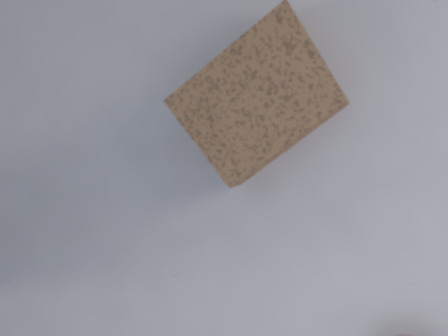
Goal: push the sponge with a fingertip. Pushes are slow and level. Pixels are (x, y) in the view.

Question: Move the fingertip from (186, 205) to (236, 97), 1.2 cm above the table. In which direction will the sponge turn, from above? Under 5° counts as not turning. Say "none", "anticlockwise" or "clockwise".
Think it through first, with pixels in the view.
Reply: In the view, it goes mostly up.
The center of mass is at (260, 102).
The push's line passes left of the center of mass.
Pushing up, left of the center of mass, turns it clockwise.
Answer: clockwise
